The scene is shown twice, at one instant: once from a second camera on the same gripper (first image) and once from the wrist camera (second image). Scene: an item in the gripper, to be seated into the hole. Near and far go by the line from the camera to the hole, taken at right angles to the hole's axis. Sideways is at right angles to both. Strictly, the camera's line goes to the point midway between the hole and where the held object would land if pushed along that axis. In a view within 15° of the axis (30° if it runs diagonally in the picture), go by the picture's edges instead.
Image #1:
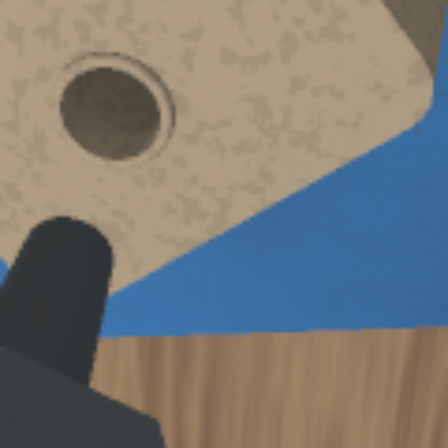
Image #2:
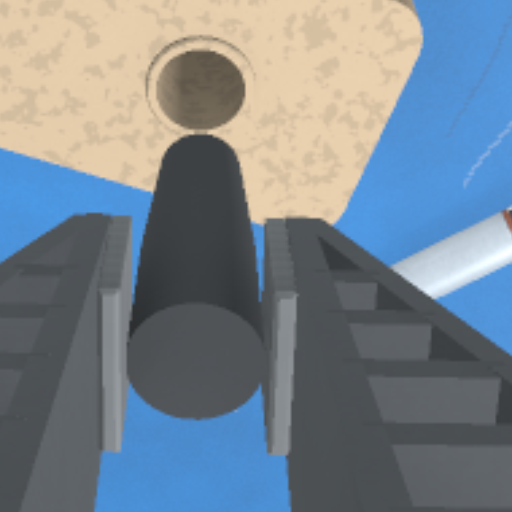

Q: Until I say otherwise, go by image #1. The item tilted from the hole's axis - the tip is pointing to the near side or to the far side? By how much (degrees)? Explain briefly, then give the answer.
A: Tip at (68, 254)
10 mm back along its center line: (50, 307)
If it were straight, that would be at (43, 303)
The difference has a component of 0.6 px to the far side
At about 7.13 px/mm, that's 0.6 / 7.13 = 0.1 mm
Its rear end leans asin(0.1 / 10) = 1° that way, so its tip points to the near side
=> 1° to the near side

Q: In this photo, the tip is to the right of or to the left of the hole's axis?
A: right

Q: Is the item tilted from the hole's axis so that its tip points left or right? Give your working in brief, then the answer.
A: Tip at (68, 254)
10 mm back along its center line: (50, 307)
If it were straight, that would be at (43, 303)
The difference has a component of 7.4 px right
At about 9.18 px/mm, that's 7.4 / 9.18 = 0.8 mm
Its rear end leans asin(0.8 / 10) = 5° that way, so its tip points left
=> left

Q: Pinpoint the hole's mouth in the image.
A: (110, 114)

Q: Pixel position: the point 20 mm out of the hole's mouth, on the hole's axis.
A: (67, 191)

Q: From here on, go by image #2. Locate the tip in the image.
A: (200, 170)

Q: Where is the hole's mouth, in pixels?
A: (200, 90)

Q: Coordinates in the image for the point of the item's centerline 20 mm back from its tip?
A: (198, 244)

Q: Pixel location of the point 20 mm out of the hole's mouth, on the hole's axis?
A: (199, 156)

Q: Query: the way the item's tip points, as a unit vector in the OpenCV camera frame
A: [0.00, -0.51, 0.86]

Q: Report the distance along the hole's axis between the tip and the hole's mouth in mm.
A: 30.0 mm

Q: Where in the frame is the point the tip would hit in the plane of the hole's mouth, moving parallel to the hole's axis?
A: (202, 68)

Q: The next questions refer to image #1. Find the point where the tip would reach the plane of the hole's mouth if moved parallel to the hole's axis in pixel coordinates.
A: (132, 131)

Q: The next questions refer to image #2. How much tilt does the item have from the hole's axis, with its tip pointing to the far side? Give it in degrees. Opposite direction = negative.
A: 5
